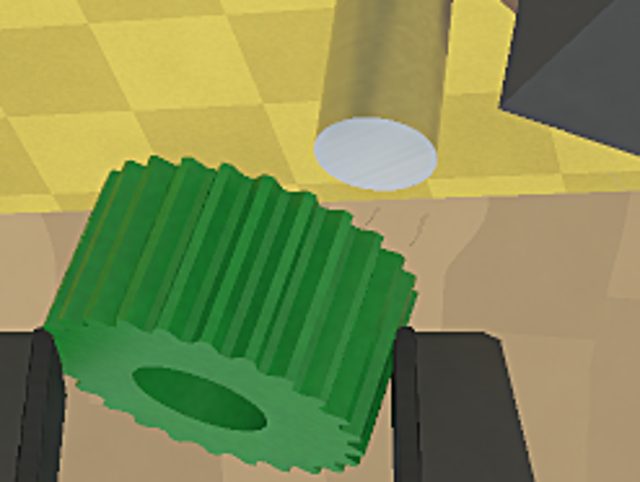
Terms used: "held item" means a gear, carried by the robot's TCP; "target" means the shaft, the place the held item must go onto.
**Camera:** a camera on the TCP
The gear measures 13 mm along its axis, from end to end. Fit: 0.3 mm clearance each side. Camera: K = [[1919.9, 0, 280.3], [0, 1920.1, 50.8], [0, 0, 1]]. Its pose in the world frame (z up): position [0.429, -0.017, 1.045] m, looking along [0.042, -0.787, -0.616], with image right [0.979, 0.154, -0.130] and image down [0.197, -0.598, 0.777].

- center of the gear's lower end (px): (259, 242)
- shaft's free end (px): (375, 154)
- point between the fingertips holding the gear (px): (226, 359)
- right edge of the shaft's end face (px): (436, 163)
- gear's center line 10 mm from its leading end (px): (213, 362)
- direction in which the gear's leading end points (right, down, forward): [0.33, -0.83, 0.46]
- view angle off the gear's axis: 68 degrees
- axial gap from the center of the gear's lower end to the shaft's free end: 10.8 mm
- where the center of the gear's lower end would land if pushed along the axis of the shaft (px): (277, 127)
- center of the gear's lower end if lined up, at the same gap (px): (361, 270)
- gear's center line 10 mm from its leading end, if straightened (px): (239, 359)

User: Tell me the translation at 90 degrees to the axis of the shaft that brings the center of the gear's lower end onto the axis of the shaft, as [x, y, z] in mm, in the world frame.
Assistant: [8.1, -1.0, 0.0]

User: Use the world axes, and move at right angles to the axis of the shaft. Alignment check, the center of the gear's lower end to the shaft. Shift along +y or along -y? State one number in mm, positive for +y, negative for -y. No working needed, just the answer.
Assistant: -1.0

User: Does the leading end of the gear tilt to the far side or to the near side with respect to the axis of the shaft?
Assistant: near side

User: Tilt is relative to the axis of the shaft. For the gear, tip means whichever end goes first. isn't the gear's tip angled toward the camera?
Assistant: yes

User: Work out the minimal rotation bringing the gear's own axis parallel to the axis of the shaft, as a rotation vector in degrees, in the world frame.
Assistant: [-11, 10, 0]

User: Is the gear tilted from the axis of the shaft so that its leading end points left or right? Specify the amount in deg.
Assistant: right, 11 degrees

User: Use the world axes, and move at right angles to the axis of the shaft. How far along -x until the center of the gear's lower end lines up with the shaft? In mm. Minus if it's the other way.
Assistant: -8.1

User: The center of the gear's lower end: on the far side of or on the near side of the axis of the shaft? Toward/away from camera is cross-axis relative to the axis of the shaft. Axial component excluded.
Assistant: near side
